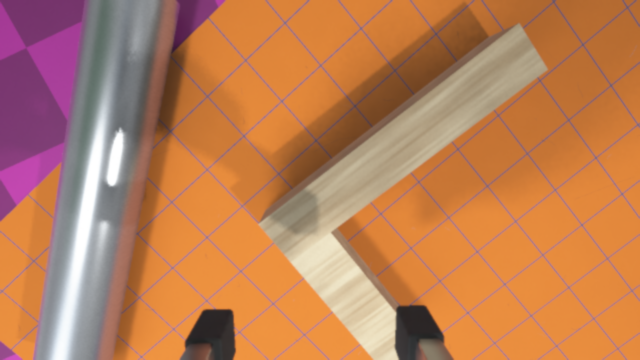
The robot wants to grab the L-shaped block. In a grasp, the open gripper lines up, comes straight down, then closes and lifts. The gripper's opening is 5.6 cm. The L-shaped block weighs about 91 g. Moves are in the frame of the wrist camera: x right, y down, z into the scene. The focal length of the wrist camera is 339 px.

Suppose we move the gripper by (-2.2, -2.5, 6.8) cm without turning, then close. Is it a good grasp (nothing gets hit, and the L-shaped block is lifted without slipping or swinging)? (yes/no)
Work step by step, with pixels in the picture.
Open fingertips: (226, 231) and (328, 229)
Their height above the table: 0.6 cm
Way in: a finger hits the L-shaped block at (332, 258).
Answer: no
